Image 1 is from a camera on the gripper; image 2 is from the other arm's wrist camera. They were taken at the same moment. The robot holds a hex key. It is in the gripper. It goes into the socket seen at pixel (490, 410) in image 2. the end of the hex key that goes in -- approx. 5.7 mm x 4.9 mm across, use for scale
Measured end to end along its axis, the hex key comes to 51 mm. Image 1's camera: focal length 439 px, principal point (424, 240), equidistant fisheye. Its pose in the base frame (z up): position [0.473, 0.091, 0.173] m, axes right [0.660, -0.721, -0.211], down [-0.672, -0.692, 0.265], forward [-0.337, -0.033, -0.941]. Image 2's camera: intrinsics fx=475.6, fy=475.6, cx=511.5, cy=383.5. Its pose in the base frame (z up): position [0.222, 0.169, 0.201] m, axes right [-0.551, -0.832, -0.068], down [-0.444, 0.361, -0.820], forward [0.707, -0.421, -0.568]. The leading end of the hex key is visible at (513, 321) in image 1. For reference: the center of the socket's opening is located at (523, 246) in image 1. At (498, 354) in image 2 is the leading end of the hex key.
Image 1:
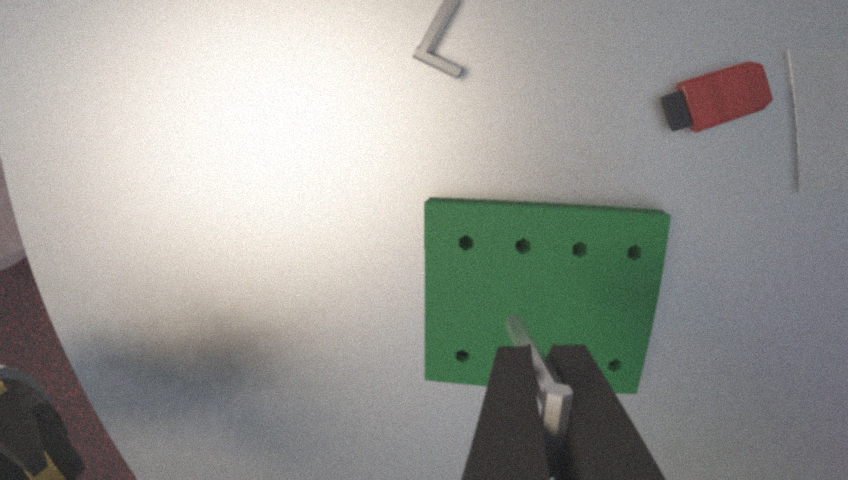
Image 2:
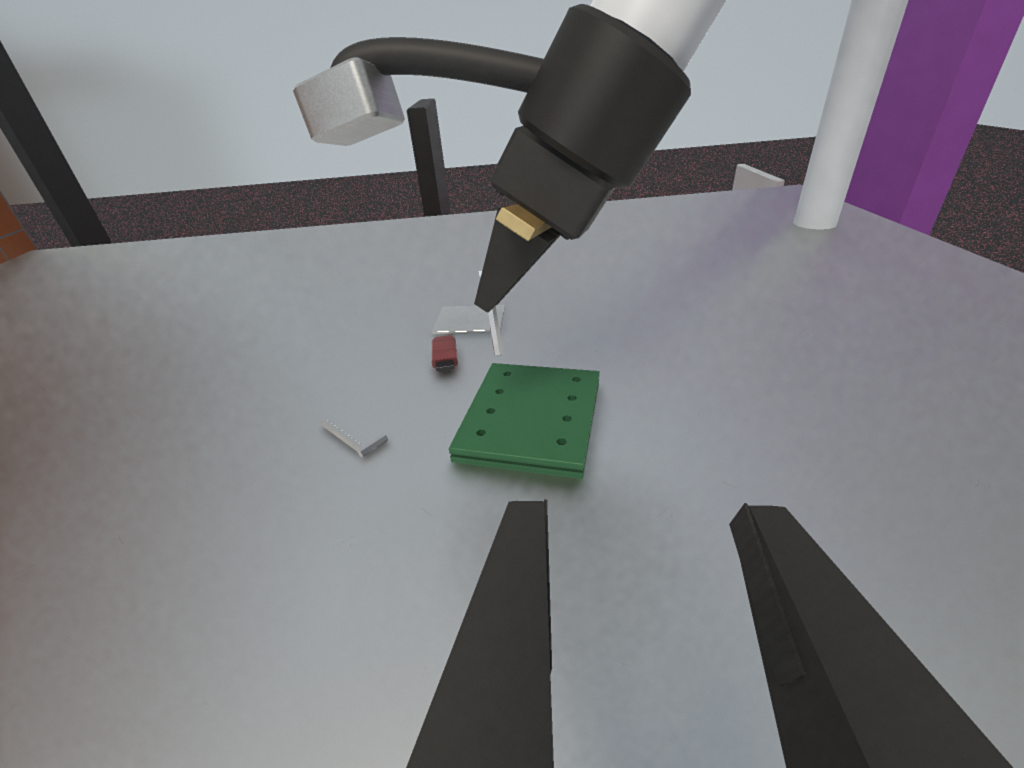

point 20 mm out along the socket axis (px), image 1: (523, 263)
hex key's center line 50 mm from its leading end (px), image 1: (559, 407)
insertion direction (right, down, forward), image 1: [0.21, -0.26, 0.94]
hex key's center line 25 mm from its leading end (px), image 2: (492, 313)
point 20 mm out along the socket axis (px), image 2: (487, 385)
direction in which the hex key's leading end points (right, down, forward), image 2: [0.14, 0.92, 0.37]
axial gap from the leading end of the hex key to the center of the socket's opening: 44.9 mm
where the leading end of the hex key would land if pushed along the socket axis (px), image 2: (504, 414)
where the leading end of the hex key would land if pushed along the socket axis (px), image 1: (516, 270)

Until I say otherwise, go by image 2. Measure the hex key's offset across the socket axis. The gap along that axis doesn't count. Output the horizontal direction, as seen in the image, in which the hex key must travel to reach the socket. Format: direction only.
left

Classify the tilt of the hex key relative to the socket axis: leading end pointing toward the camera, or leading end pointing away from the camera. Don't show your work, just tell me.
toward

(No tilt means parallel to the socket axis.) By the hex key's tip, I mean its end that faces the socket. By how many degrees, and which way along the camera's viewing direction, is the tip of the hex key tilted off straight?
13° toward the camera

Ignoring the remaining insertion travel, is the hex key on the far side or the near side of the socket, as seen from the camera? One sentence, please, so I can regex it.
It is on the near side.

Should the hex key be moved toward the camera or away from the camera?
away from the camera

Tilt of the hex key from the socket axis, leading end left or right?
right
